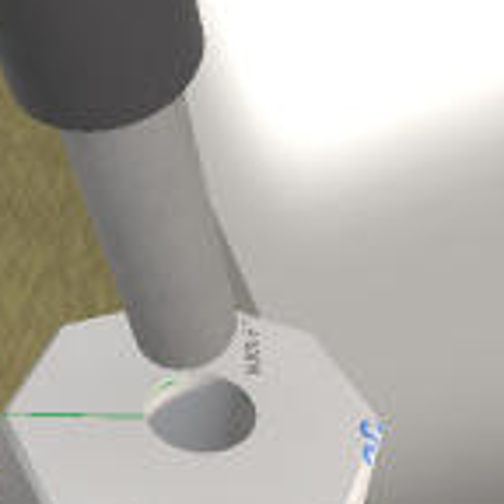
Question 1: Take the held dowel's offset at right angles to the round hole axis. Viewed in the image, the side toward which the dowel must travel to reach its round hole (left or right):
Right
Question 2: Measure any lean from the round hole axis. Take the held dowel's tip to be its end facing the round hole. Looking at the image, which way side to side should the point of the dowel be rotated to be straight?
Left
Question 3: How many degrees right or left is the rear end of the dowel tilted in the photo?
12° left.
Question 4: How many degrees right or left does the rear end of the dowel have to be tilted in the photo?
12° right.
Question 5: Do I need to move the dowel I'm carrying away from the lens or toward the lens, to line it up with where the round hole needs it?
I need to move it toward the lens.
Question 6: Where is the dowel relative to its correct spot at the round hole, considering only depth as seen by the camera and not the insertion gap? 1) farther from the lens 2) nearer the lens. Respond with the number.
1
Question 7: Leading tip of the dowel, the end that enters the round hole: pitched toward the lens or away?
Away
